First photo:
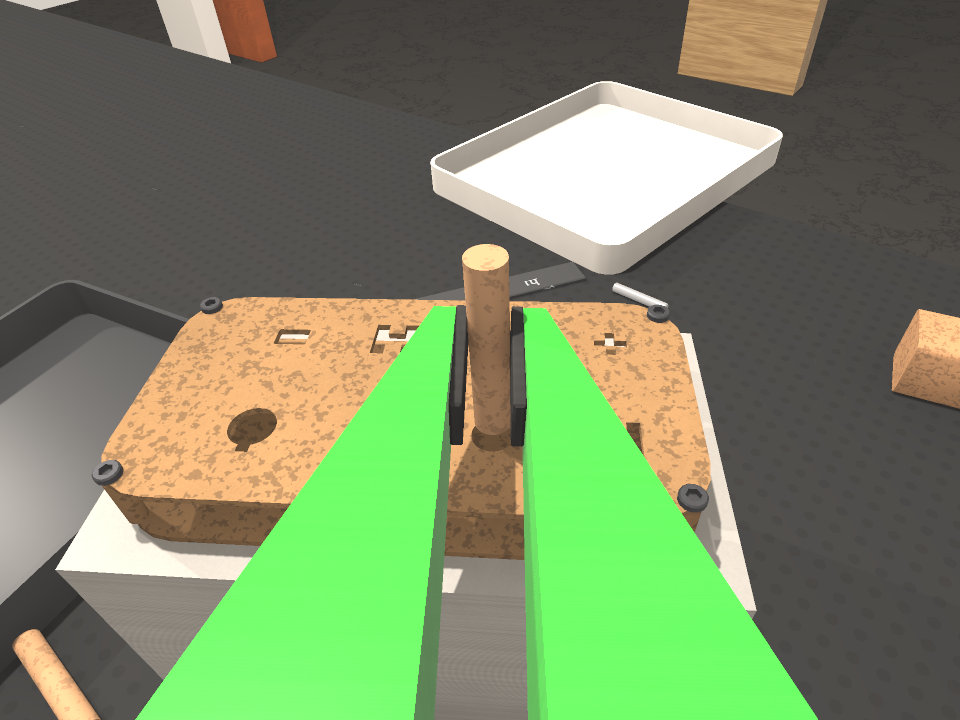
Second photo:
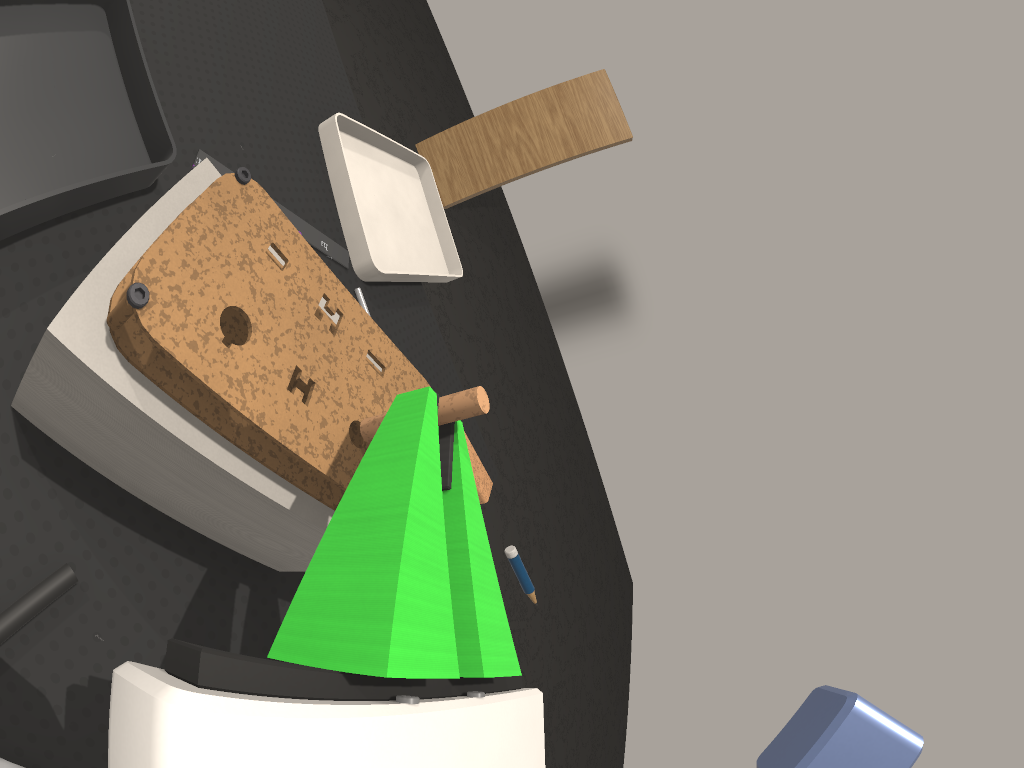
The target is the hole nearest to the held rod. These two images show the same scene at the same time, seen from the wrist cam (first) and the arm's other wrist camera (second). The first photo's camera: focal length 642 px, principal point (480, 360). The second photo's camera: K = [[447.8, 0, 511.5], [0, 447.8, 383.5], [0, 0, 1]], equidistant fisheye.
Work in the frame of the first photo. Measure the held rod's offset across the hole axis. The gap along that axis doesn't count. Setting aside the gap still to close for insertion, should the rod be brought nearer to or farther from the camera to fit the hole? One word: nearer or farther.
nearer
